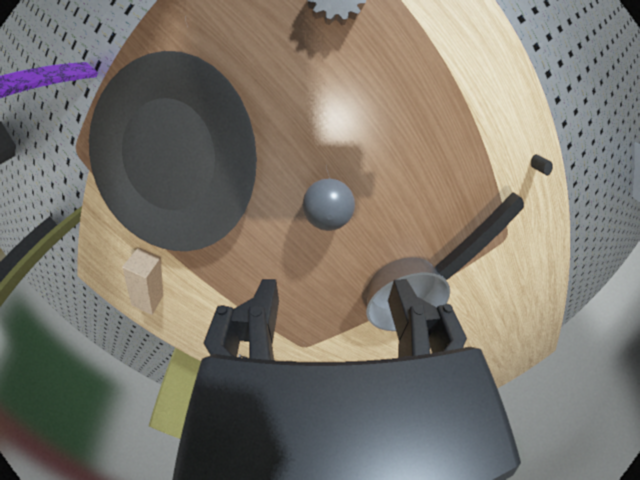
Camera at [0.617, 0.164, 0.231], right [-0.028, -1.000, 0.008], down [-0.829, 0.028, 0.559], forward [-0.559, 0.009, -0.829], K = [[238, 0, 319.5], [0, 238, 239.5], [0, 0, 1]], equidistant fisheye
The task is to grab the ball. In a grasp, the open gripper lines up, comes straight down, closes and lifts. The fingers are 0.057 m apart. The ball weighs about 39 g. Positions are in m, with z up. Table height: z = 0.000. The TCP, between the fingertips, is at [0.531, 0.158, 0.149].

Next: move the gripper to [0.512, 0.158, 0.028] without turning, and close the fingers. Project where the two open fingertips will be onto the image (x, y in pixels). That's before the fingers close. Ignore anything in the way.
[298, 212] and [357, 213]

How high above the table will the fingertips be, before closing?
0.028 m

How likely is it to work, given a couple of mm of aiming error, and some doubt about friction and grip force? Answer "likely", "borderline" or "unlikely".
likely
